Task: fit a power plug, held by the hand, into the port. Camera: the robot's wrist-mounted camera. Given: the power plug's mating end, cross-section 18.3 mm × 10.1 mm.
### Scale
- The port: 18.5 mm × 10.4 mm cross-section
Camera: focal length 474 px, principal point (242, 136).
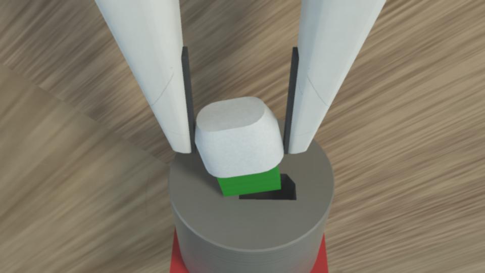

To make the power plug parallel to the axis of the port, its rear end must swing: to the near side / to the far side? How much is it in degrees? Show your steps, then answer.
Tip at (252, 181)
20 mm back along its center line: (238, 138)
If it were straight, that would be at (254, 141)
The difference has a component of 4.4 px to the far side
At about 2.61 px/mm, that's 4.4 / 2.61 = 1.7 mm
Its rear end leans asin(1.7 / 20) = 5° that way, so its tip points to the near side
Answer: near side, 5°
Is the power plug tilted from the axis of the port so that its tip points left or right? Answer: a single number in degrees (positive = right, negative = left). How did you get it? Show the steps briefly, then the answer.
Tip at (252, 181)
20 mm back along its center line: (238, 138)
If it were straight, that would be at (254, 141)
The difference has a component of 16.2 px left
At about 3.4 px/mm, that's 16.2 / 3.4 = 4.8 mm
Its rear end leans asin(4.8 / 20) = 14° that way, so its tip points right
Answer: 14
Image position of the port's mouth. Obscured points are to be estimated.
(267, 186)
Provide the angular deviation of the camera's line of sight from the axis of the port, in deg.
35°
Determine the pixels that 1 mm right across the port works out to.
3.1
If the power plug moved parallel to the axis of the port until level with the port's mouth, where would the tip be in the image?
(252, 185)
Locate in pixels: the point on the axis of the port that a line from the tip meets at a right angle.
(267, 182)
